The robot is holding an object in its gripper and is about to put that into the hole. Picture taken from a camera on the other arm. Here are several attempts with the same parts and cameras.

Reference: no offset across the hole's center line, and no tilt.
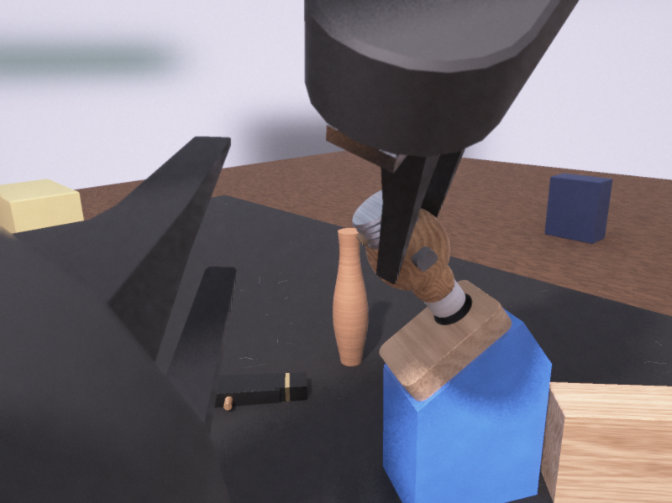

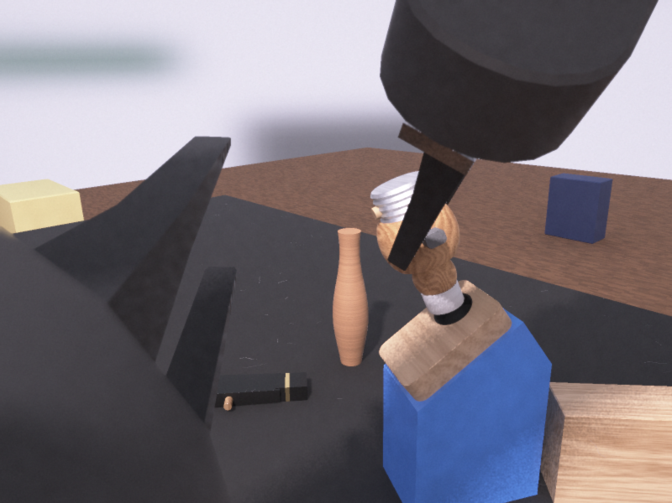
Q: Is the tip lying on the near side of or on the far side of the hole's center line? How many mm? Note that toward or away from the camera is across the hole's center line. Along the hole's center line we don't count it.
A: Near side, 2.3 mm
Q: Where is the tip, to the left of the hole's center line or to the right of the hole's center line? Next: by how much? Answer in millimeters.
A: Left, 1.5 mm
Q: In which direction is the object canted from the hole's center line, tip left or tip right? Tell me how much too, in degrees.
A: Left, 13°
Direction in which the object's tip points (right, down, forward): [0.40, 0.88, 0.25]
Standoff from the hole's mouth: 5.9 mm

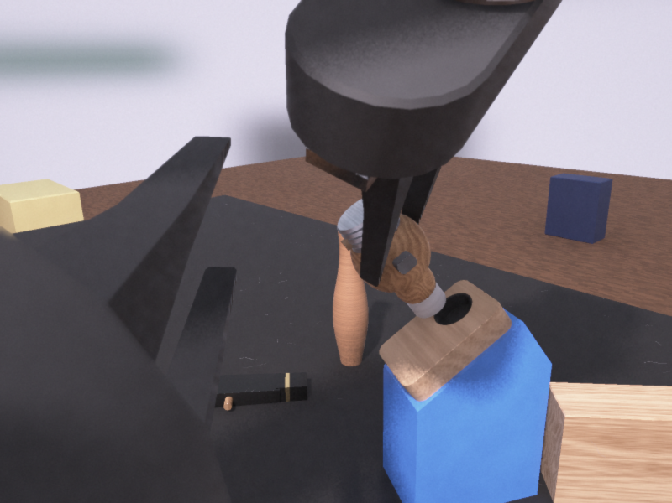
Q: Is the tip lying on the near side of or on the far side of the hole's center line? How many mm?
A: Far side, 12.1 mm
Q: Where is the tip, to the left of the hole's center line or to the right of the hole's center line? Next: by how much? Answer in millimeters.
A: Left, 8.0 mm
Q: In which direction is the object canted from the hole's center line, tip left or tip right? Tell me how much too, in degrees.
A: 0°
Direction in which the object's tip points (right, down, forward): [0.59, 0.71, 0.38]
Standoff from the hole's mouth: 1.3 mm

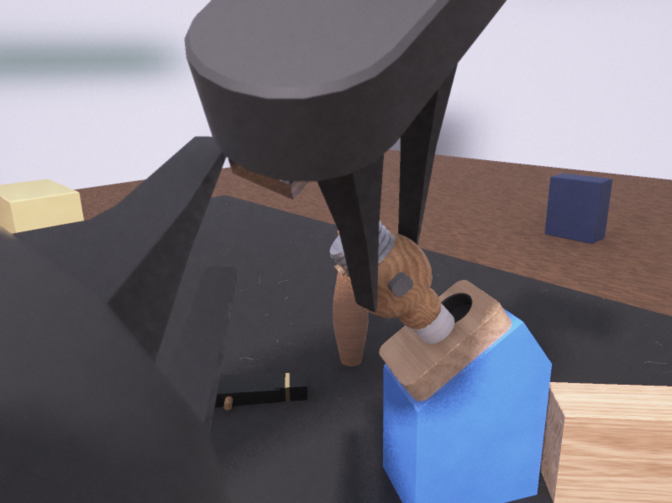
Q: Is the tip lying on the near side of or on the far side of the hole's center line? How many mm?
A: Near side, 9.2 mm
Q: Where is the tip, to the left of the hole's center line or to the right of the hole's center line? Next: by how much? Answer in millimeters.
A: Left, 11.8 mm
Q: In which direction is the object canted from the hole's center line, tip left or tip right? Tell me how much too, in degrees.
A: Right, 4°
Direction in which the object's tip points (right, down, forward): [0.66, 0.70, 0.28]
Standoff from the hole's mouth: 1.3 mm

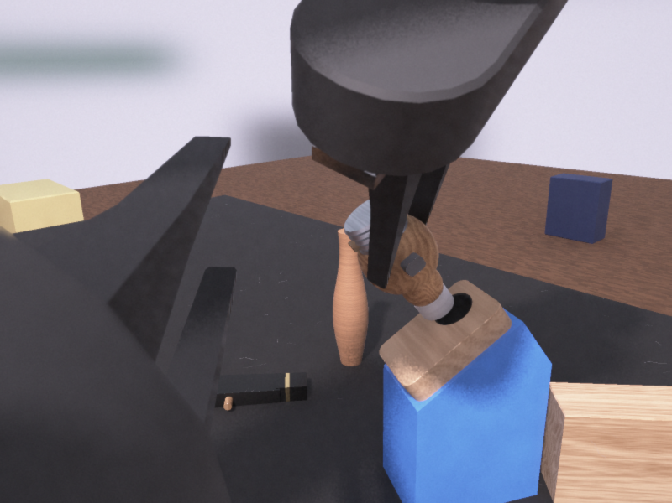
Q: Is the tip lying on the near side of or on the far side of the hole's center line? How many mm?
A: Far side, 8.1 mm
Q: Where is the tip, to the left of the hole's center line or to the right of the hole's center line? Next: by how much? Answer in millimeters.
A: Left, 5.5 mm
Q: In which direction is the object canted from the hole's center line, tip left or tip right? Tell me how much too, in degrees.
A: 0°
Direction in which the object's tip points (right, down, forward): [0.59, 0.71, 0.38]
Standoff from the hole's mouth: 0.1 mm

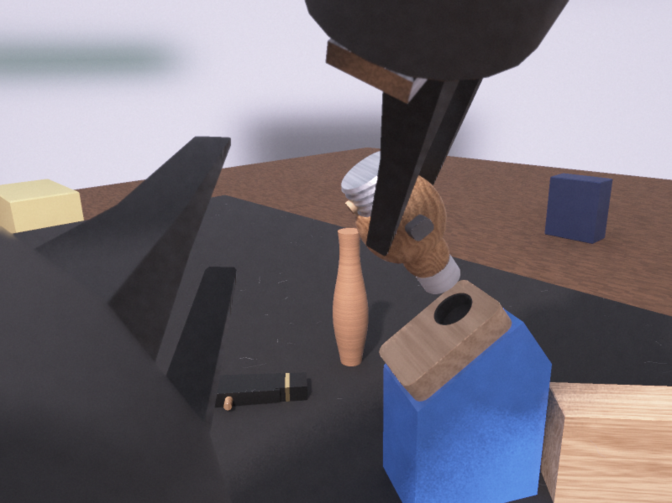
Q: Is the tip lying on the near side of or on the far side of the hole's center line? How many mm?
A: Near side, 11.2 mm
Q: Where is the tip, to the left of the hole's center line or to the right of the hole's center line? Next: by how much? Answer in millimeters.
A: Right, 4.4 mm
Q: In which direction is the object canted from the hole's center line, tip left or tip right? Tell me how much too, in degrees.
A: Left, 2°
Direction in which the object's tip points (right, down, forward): [0.56, 0.72, 0.42]
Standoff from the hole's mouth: 25.0 mm

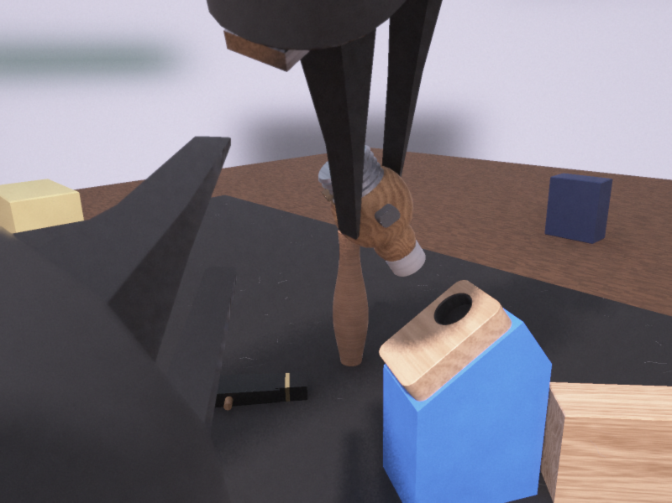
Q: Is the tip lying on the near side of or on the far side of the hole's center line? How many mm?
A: Far side, 15.7 mm
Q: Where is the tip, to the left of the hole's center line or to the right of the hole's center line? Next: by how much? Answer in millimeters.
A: Left, 3.9 mm
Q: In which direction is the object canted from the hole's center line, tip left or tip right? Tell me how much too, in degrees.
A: Left, 3°
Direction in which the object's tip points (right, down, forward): [0.53, 0.72, 0.45]
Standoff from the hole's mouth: 27.3 mm

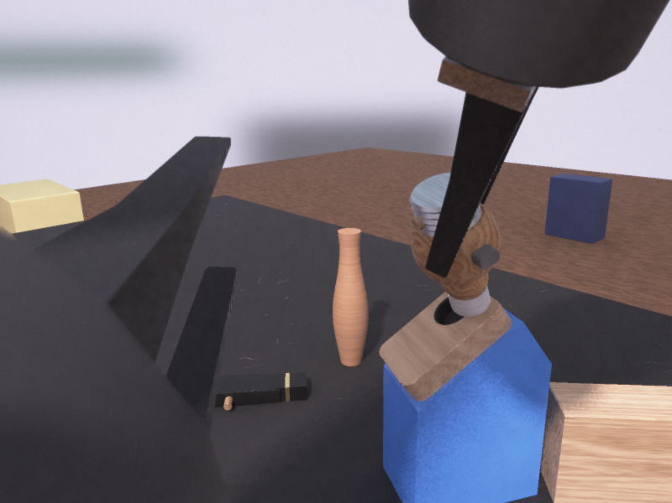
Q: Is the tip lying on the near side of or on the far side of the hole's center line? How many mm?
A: Near side, 9.2 mm
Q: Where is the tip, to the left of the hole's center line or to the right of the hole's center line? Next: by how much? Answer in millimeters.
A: Right, 8.9 mm
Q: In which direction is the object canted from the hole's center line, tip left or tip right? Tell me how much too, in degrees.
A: Left, 15°
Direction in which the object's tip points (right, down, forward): [0.33, 0.77, 0.55]
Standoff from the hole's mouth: 3.3 mm
